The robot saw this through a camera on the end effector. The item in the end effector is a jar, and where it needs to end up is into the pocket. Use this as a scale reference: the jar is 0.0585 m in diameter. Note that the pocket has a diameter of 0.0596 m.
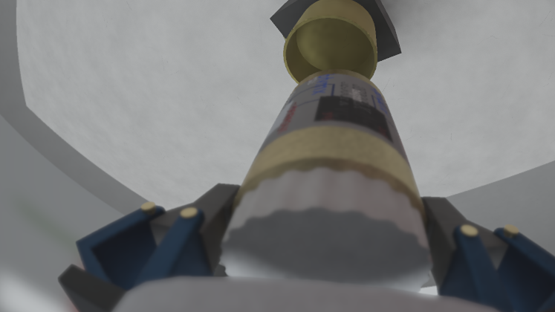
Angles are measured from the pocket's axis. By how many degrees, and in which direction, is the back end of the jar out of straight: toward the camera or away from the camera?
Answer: 16.7°, toward the camera
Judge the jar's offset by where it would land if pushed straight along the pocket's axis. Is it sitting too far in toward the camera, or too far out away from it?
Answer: Too far out away from it
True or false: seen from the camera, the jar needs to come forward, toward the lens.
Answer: True
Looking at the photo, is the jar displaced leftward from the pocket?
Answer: No
